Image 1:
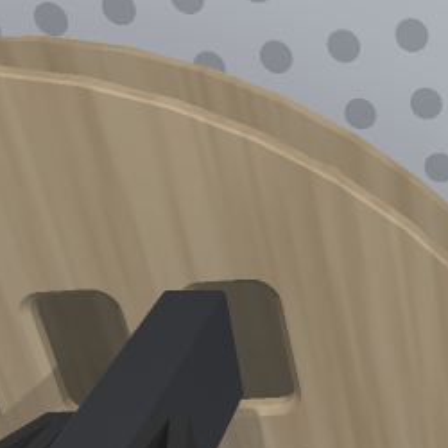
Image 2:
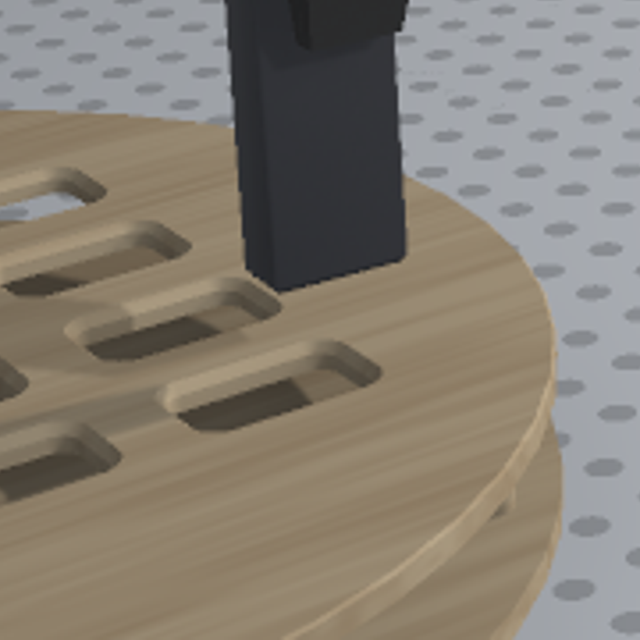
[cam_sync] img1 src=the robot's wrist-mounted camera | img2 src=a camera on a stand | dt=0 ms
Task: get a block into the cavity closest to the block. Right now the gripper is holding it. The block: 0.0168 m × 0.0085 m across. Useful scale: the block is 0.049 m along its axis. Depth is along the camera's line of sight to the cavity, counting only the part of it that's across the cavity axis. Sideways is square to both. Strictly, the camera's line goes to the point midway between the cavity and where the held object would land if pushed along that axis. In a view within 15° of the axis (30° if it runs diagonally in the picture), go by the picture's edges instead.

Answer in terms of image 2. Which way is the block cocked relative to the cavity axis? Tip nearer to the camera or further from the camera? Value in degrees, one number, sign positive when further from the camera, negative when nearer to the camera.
-0.8
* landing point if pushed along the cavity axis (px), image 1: (228, 302)
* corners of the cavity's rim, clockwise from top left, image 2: (156, 392), (324, 339), (381, 376), (210, 432)
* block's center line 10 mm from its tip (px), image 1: (184, 379)
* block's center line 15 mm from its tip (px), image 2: (318, 146)
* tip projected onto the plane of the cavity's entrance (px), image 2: (333, 363)
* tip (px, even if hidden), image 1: (206, 341)
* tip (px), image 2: (327, 269)
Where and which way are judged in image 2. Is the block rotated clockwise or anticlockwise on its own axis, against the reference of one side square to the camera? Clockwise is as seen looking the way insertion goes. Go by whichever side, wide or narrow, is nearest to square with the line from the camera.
anticlockwise
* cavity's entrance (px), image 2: (269, 384)
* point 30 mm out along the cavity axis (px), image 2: (251, 139)
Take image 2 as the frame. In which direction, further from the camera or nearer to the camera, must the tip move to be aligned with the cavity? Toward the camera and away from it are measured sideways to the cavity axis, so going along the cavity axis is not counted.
nearer
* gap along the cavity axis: 11.8 mm
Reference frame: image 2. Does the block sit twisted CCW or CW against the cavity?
It sits twisted 3.3° CW.
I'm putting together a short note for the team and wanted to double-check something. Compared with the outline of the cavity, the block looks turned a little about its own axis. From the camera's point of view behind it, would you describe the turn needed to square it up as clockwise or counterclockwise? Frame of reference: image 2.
Counterclockwise
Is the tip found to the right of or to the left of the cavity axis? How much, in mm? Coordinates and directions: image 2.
7.4 mm right
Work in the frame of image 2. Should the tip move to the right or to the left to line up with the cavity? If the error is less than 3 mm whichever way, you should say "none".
left
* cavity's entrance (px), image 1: (240, 351)
